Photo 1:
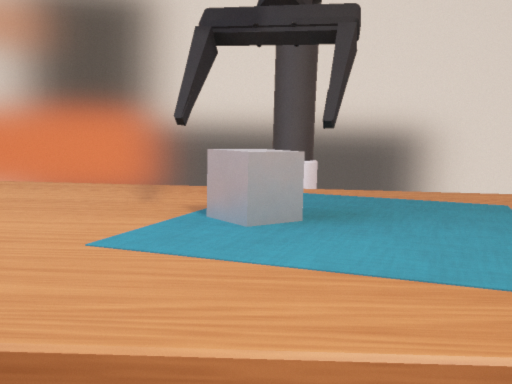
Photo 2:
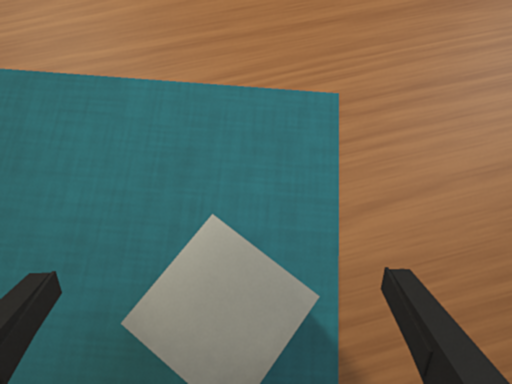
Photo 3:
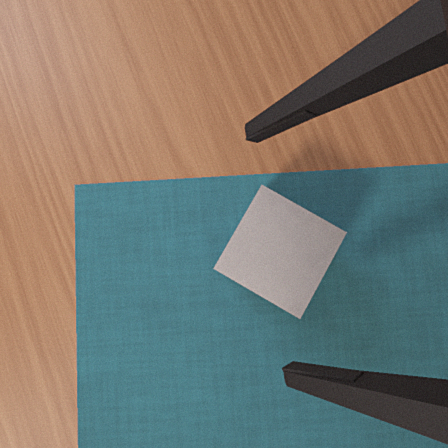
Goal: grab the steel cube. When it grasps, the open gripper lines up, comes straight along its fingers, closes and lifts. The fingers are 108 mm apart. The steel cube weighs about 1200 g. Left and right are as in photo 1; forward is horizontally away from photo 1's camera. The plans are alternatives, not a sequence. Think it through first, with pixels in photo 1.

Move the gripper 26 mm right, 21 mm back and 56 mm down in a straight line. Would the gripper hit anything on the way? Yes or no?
Path of the gripper's tip: [251, 123] to [284, 201]
Height above the table: 74 mm to 18 mm
After 39 mm, a finger hits the steel cube at [207, 156].
Answer: Yes

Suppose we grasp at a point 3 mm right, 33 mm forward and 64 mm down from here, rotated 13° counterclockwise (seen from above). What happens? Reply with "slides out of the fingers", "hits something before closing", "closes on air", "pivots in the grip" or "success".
Open fingertips: [188, 199] and [319, 203]
Their height above the table: 10 mm
Way in: clear.
The fingers overlap it by 22 mm from their tips.
They meet a corner or a slope.
That's too steep for friction to hold.
Answer: slides out of the fingers

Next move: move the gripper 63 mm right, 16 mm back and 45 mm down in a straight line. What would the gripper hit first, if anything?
Path of the gripper's tip: [251, 123] to [336, 187]
Height above the table: 74 mm to 29 mm
After 31 mm, a finger hits the steel cube at [215, 149].
Answer: The steel cube
